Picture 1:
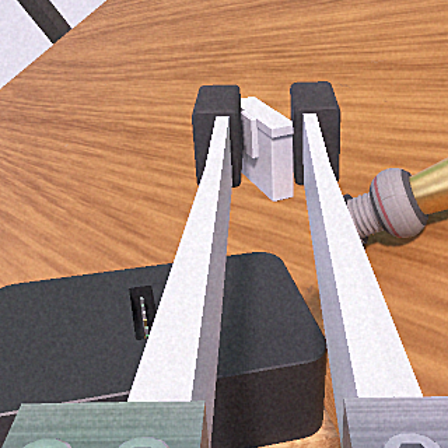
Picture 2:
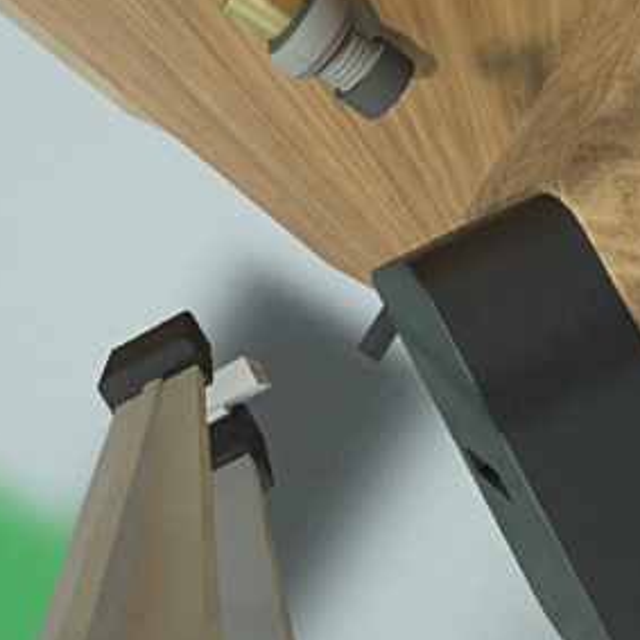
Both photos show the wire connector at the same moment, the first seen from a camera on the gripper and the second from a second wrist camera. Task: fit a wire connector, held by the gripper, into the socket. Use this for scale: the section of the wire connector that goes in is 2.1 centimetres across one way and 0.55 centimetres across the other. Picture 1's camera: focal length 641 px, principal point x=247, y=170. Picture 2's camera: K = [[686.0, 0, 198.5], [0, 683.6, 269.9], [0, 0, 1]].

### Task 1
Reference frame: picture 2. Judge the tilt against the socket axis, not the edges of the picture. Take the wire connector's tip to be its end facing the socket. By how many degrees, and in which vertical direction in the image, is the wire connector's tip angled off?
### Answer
2° up
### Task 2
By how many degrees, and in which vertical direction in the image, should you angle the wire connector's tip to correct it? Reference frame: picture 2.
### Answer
2° down
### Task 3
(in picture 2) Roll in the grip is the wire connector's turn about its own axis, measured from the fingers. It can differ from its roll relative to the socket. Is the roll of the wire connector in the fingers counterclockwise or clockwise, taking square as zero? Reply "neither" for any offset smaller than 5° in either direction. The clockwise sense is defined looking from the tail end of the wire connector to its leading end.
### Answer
Counterclockwise
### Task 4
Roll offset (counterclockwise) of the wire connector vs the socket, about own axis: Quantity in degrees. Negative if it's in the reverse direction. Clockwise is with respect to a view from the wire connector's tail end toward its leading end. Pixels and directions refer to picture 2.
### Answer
10
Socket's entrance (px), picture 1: x=144, y=311
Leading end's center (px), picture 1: x=264, y=182
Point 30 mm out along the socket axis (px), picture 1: x=134, y=200
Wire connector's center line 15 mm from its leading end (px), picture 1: x=262, y=124
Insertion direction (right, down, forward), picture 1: [0.00, 0.91, 0.41]
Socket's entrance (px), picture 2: x=486, y=471
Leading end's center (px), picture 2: x=258, y=371
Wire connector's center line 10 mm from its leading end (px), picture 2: x=212, y=396
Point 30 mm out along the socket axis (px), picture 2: x=327, y=543
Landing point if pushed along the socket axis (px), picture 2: x=394, y=306
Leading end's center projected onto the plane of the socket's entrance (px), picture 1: x=263, y=278
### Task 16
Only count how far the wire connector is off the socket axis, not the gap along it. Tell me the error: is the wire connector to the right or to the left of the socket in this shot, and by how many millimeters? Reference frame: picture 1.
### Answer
To the right, 30.2 millimeters
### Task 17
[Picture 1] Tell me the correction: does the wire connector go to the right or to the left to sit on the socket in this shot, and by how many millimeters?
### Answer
To the left, 30.2 millimeters
